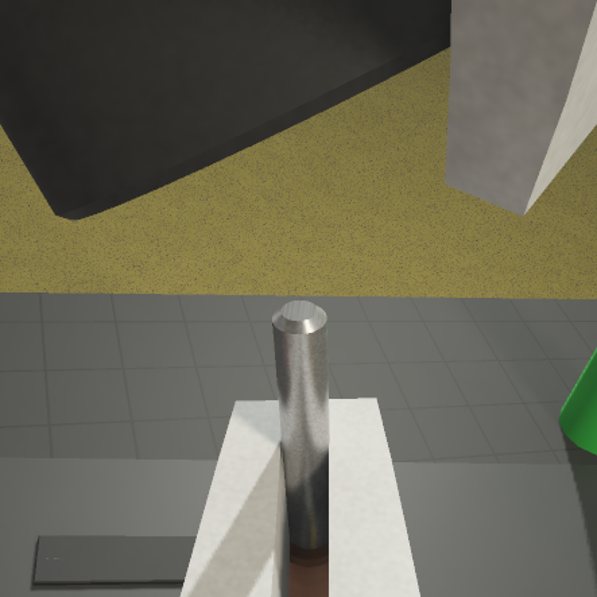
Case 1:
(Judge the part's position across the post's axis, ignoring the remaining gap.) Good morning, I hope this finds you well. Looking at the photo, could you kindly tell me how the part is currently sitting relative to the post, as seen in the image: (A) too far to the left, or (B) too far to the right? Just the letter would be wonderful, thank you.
B
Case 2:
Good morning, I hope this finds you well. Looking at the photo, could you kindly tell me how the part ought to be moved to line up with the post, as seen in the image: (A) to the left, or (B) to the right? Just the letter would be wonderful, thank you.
A
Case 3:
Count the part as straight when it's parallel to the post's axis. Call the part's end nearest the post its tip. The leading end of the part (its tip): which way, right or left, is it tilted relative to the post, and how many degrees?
Right, 23°
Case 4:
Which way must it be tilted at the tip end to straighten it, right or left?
left
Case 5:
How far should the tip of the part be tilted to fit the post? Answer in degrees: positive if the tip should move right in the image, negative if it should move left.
-23°
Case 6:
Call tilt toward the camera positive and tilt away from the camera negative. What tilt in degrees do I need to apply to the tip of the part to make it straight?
-18°
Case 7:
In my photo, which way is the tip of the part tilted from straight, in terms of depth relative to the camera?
Toward the camera
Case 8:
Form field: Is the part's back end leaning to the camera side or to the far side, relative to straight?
The back end leans 18° to the far side.
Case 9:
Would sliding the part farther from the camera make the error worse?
No
